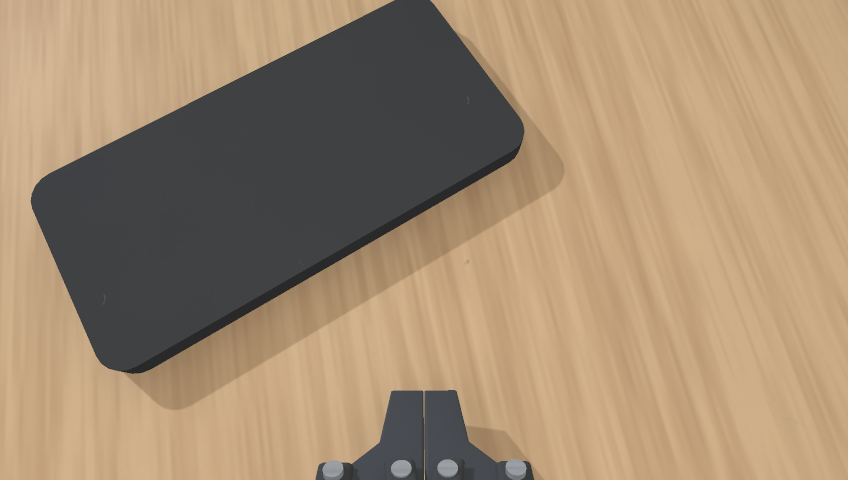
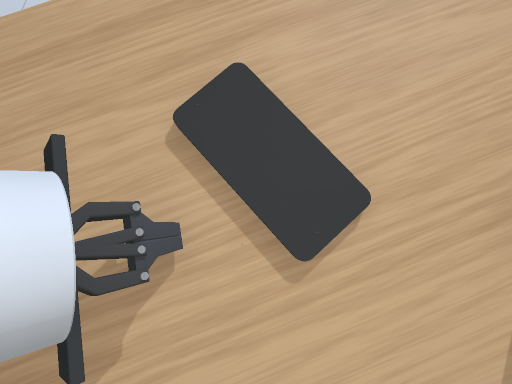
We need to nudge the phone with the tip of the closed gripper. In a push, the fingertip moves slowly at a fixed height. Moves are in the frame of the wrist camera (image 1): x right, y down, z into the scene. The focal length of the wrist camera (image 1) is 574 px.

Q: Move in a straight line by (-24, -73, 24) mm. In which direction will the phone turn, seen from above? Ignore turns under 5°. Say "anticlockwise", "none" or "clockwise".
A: anticlockwise

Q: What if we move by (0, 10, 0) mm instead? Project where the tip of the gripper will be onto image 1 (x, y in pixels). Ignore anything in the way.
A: (424, 445)

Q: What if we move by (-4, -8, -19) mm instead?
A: (406, 396)
